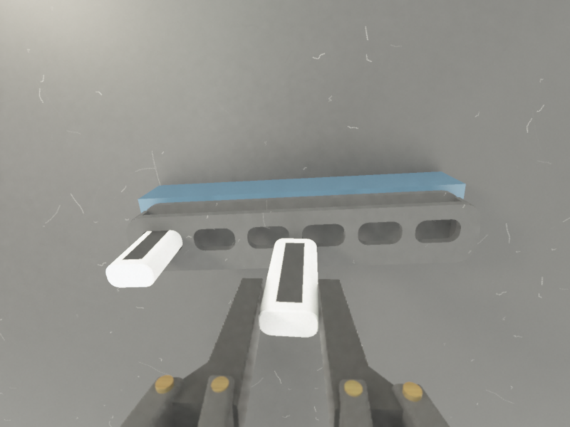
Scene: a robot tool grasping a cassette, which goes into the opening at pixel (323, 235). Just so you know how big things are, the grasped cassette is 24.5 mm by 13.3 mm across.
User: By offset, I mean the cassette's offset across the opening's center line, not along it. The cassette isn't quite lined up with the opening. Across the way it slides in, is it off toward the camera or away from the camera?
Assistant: away
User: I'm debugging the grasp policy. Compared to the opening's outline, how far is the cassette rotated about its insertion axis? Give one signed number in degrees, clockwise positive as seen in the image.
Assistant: 3°
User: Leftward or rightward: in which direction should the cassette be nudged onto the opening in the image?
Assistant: Rightward
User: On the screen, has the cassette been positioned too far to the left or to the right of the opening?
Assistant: It has been positioned too far to the left.
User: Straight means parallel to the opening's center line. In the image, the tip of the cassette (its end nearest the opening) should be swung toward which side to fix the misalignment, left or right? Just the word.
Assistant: left
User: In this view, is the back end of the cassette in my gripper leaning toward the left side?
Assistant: Yes
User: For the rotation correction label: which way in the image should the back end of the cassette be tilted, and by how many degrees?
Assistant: Right, 3°
